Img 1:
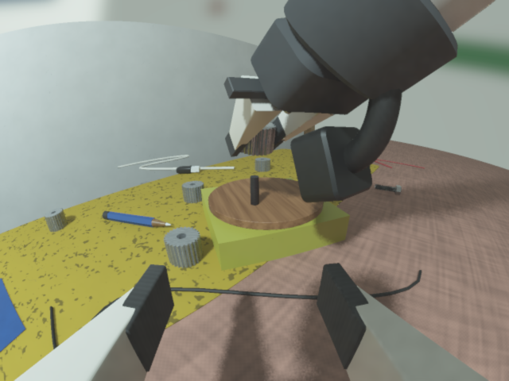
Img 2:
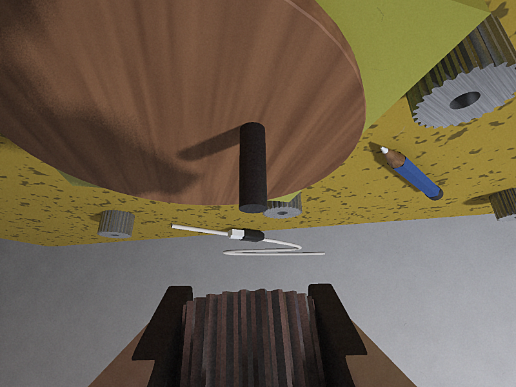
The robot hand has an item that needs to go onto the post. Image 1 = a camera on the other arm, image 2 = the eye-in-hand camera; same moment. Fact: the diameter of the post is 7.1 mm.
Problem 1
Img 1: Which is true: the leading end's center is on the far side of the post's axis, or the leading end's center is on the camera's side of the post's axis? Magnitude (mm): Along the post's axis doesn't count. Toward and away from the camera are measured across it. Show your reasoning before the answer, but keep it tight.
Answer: Img 1: leading end at (255, 148), post at (254, 176)
Img 2: leading end at (249, 305), post at (253, 208)
Let g be the gap along the axis, d the offset away from img 1's camera, and s the offset to the right in img 1
s ≈ 0.9 mm
In img 1 it looks 21.2 mm out along the axis: 0.96 g + 0.3 d = 21.2
In img 2 it looks -1.1 mm across the axis (right is positive): -0.54 d - 0.84 s = -1.1
Solving: g = 21.9 mm, d = 0.6 mm
So: 0.6 mm to the far side
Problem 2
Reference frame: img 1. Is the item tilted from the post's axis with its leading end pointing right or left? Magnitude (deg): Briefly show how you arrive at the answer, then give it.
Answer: Leading end at (255, 148)
10 mm back along its center line: (256, 136)
If it were straight, that would be at (254, 135)
The difference has a component of 1.1 px right
At about 1.34 px/mm, that's 1.1 / 1.34 = 0.8 mm
Its tail end leans asin(0.8 / 10) = 5° that way, so its leading end points left
So: 5° left
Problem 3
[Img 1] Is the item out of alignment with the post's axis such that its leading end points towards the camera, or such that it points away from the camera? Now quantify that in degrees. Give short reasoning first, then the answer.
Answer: If it were straight, the item would be seen about 80° from end-on
It's seen about 68° from end-on
Its tail end leans 80 - 68 = 12° towards the camera, so its leading end points away from the camera
So: 12° away
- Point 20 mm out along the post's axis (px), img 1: (254, 151)
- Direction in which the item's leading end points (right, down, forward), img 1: [-0.06, 0.83, 0.55]
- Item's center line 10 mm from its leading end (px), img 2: (251, 360)
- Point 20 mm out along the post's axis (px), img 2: (253, 295)
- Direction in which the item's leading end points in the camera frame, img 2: [-0.06, -0.82, 0.57]
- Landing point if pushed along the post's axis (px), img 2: (248, 209)
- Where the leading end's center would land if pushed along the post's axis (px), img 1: (255, 176)
